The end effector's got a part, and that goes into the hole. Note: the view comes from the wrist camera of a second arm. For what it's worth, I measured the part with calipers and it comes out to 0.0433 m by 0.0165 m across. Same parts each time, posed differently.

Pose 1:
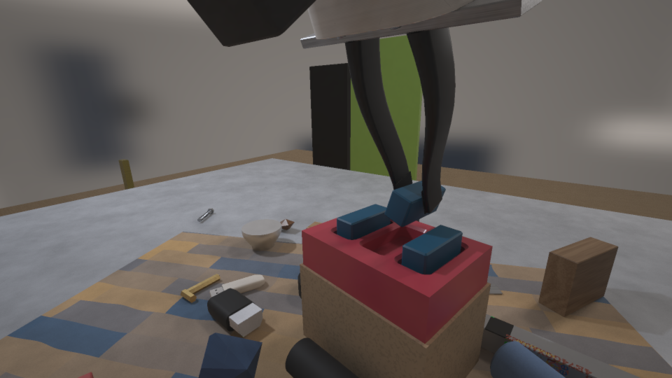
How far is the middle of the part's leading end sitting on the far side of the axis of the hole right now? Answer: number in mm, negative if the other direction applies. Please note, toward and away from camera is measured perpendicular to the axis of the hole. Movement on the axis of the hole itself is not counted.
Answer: 14.6

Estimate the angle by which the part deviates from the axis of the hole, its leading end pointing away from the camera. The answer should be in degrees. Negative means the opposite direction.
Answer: 11

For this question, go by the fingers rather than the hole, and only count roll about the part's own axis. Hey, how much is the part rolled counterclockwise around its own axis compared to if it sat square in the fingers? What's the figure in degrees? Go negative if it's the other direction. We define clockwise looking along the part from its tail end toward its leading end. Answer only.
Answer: 0

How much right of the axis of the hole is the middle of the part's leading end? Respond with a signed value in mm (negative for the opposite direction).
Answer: 9.9

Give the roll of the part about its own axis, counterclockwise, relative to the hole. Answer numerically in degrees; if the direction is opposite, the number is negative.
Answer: 0

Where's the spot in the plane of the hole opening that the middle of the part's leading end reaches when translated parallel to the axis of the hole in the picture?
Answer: (410, 229)

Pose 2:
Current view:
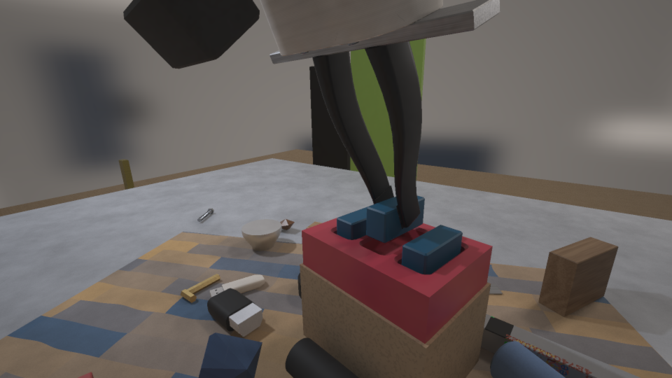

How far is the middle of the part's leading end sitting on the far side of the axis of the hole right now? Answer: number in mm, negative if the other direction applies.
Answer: 0.0

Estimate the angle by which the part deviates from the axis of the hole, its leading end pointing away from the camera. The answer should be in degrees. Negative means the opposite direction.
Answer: 0

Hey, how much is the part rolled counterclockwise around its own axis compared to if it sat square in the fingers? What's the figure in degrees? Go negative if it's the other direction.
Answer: 0

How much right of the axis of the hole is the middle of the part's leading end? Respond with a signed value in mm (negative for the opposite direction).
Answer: 0.0

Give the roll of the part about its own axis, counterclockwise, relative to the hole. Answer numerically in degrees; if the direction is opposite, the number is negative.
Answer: 0

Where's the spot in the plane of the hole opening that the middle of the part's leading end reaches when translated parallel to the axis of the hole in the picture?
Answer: (395, 237)

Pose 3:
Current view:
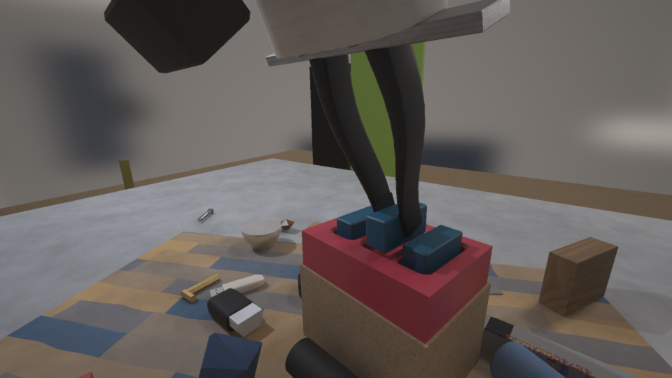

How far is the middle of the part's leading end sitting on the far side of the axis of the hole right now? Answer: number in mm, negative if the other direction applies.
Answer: -8.7

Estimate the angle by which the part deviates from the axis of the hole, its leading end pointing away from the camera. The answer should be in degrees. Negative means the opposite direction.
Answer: -1

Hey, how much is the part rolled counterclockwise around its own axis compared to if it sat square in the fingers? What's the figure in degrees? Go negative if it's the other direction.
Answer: -1

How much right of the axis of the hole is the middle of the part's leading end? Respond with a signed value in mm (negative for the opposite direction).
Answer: 1.4

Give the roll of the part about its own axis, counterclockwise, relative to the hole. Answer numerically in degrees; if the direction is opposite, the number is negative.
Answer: -1

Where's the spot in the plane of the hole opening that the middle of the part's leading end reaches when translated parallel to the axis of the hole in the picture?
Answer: (396, 243)

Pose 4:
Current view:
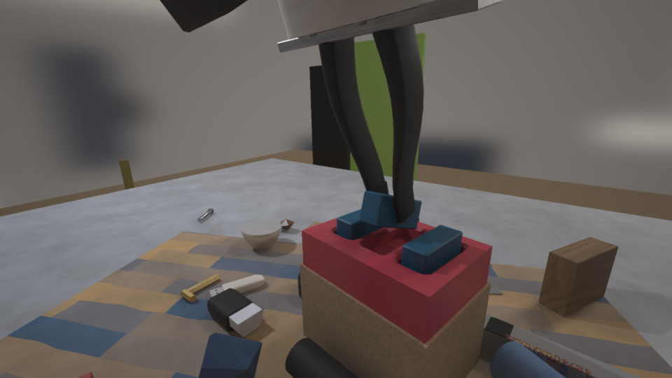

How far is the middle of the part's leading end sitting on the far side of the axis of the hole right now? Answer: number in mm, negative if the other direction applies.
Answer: -3.1

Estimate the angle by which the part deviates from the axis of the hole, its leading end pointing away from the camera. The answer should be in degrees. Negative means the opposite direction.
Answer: -17

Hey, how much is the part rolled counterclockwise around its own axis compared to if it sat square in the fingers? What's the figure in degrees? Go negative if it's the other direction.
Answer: -4

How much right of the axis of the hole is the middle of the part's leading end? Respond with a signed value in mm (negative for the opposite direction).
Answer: -4.7

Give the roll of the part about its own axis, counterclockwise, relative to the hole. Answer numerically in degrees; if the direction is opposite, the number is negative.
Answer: -3

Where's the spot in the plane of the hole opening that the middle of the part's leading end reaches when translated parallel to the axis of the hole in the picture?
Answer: (388, 238)

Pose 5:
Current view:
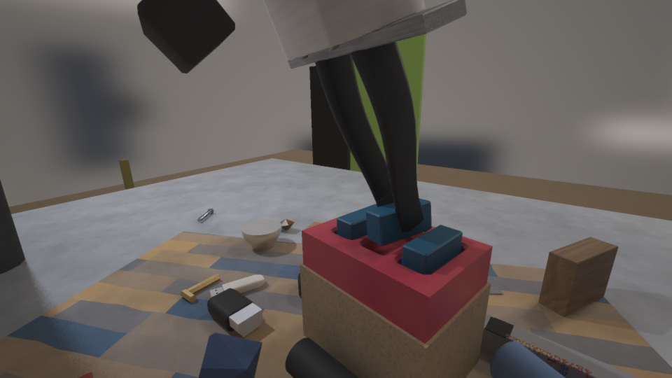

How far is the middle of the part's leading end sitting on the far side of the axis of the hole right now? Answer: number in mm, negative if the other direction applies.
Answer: -2.1

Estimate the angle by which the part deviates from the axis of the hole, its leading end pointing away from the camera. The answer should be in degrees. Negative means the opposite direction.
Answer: -3

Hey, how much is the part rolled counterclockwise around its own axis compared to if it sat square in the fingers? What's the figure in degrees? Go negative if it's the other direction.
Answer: 0

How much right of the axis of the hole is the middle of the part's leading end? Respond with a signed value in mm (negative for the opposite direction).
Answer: 3.3

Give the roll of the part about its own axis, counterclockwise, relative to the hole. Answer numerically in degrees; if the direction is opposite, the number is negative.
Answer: -13

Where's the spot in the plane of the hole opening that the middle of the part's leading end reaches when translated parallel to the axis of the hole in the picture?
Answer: (400, 239)

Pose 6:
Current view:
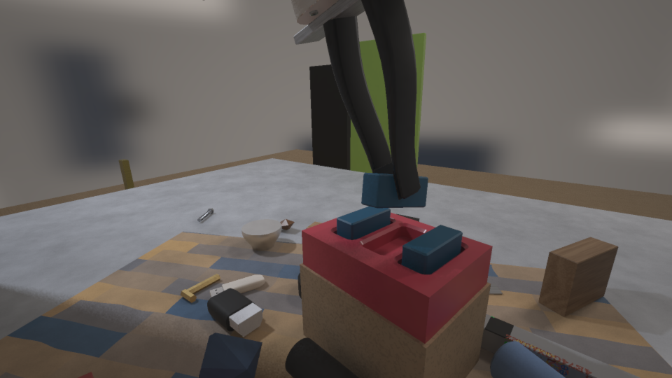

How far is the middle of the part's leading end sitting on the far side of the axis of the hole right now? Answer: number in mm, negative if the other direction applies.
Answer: -3.7

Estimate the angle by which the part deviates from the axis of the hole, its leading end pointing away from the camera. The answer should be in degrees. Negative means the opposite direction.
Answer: -13

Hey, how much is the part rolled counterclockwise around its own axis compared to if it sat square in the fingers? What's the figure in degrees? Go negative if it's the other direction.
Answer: 0

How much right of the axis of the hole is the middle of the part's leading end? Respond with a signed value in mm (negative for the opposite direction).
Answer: -1.7

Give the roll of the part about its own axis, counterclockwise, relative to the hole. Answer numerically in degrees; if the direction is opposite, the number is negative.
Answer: -10

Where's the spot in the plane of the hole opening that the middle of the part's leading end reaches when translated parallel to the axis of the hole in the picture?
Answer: (392, 239)

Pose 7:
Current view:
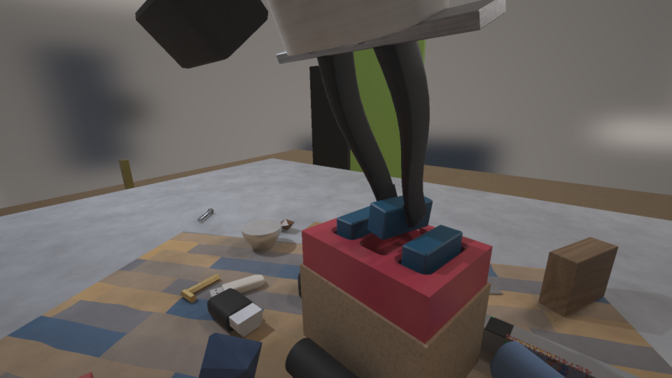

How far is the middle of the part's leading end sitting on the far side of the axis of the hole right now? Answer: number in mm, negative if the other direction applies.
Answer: 2.7

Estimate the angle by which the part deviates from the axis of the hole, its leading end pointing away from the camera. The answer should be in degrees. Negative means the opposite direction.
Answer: 4

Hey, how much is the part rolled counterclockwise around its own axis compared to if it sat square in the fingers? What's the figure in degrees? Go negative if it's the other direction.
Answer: -9

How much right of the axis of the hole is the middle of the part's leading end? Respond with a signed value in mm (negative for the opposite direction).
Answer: 1.8

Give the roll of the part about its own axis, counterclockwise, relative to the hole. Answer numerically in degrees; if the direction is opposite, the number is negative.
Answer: -9

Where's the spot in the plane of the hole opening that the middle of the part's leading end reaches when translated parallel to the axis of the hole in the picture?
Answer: (397, 235)

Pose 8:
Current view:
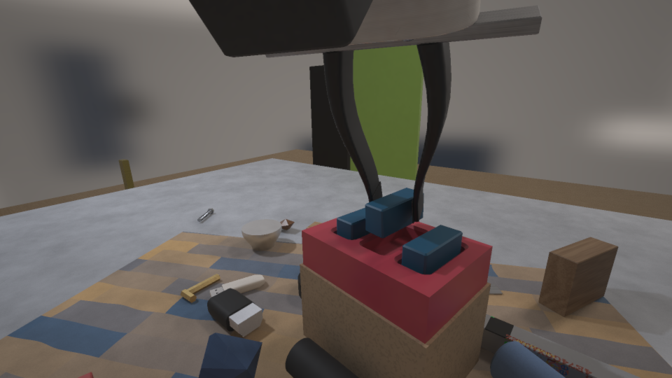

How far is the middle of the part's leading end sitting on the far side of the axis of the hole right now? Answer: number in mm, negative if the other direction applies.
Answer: 7.0

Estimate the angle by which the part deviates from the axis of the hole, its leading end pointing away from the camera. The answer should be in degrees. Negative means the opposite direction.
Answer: 3

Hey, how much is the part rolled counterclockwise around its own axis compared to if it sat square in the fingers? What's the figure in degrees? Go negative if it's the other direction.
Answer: -25

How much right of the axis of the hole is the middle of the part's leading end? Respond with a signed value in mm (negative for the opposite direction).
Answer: -0.3

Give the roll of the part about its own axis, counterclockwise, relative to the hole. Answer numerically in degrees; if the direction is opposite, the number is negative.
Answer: -4

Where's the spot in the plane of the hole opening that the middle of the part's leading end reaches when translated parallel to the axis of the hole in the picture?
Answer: (394, 232)
